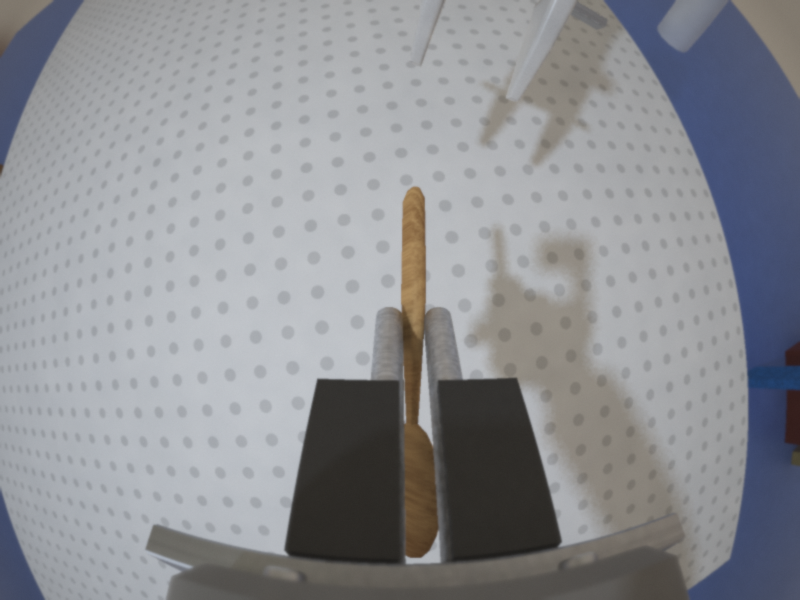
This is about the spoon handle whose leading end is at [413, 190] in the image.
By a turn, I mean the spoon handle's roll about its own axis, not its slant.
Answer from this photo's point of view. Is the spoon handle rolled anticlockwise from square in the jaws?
no

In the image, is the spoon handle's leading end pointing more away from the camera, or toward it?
away

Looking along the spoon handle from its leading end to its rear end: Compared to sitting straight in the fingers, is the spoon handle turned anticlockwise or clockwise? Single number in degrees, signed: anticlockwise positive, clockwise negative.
+31
